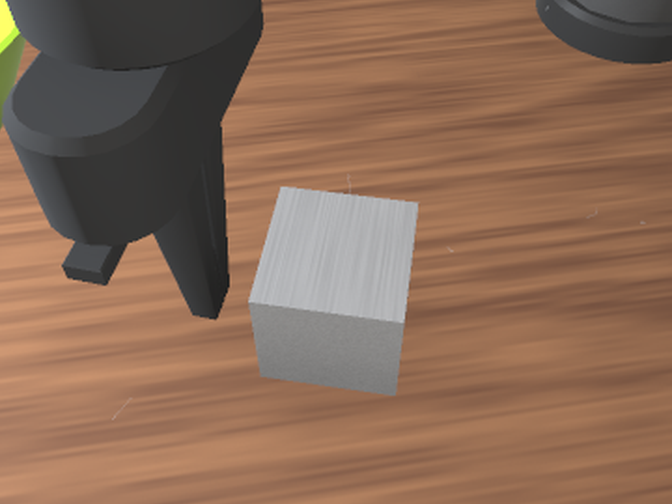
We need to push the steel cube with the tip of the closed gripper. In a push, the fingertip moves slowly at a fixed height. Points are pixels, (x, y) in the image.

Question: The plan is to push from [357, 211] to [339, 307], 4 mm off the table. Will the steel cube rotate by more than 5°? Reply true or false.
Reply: false
